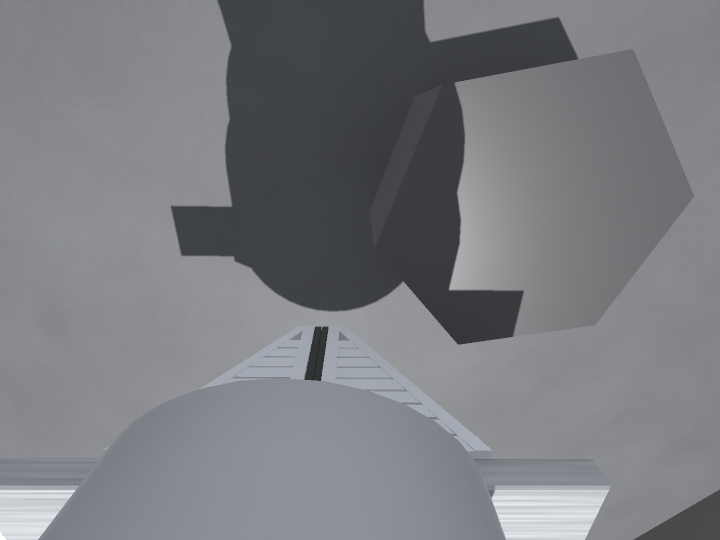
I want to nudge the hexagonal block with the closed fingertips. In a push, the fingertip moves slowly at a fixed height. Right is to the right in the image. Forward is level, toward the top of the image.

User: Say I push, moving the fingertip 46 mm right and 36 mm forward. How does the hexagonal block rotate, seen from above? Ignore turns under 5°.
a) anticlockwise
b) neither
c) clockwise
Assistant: b
